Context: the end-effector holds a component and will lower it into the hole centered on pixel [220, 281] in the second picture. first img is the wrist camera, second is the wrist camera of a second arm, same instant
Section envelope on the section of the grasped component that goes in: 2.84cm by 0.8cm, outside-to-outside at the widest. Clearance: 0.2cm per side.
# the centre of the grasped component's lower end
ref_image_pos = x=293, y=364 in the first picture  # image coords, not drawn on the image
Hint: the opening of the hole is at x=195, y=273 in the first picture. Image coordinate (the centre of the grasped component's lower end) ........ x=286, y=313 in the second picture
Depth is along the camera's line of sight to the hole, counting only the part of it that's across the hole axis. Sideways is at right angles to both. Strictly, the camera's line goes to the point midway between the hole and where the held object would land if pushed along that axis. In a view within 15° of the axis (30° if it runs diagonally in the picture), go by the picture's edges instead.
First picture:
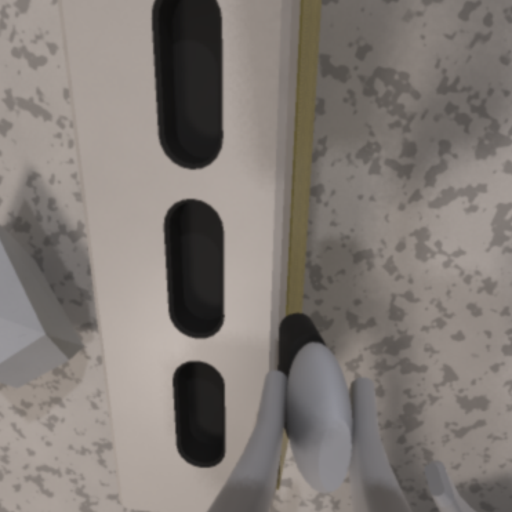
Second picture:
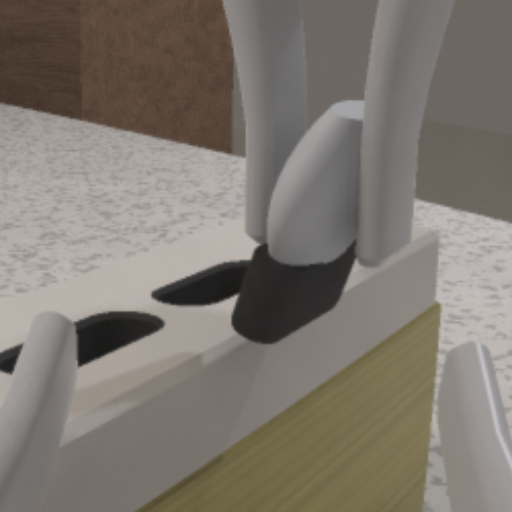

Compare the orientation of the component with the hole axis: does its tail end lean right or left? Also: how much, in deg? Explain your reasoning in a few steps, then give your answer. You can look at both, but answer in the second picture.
Leading end at x=286, y=313
30 mm back along its center line: x=350, y=139
If it were straight, that would be at x=290, y=122
The difference has a component of 57.8 px right
At about 6.72 px/mm, that's 57.8 / 6.72 = 8.6 mm
Its tail end leans asin(8.6 / 30) = 17° that way, so its leading end points left
Final answer: right, 17 degrees

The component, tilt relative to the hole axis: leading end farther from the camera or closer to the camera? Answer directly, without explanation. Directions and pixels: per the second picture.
farther

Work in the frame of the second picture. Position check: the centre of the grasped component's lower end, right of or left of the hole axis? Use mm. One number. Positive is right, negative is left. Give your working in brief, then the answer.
Leading end at x=286, y=313, hole at x=220, y=281
Gap along the axis ≈ 3.3 mm
Pushed straight in, it lands at x=285, y=333
Its miss has a component of 65.8 px right
Scale that way ≈ 5.83 px/mm
Offset = 65.8 / 5.83 = 11.3 mm
Final answer: 11.3

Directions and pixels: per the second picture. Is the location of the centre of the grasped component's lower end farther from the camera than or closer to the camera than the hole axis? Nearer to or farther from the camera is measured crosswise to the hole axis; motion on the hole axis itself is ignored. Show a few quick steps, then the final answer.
The second picture: leading end at x=286, y=313, hole at x=220, y=281
The first picture: leading end at x=293, y=364, hole at x=195, y=273
Let g be the gap along the axis, d the offset away from the second picture's camera, and s the offset to the right in the second picture
s ≈ 11.3 mm
In the second picture it looks -4.9 mm out along the axis: 0.96 g + 0.27 d - 0.01 s = -4.9
In the first picture it looks 31.4 mm across the axis (right is positive): -0.92 d + 0.4 s = 31.4
Solving: g = 3.2 mm, d = -29.2 mm
Final answer: closer

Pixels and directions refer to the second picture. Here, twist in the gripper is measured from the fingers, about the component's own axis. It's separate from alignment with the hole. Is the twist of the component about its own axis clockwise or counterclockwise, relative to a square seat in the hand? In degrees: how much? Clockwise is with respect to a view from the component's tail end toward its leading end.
counterclockwise, 1 degree
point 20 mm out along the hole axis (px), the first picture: x=168, y=306
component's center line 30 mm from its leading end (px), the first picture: x=328, y=441
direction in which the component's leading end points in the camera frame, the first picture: [-0.20, -0.45, 0.87]
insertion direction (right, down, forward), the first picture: [0.14, -0.45, 0.88]
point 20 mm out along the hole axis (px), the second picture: x=221, y=175
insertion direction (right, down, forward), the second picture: [0.00, 0.97, 0.26]
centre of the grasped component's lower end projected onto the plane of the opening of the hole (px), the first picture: x=294, y=358
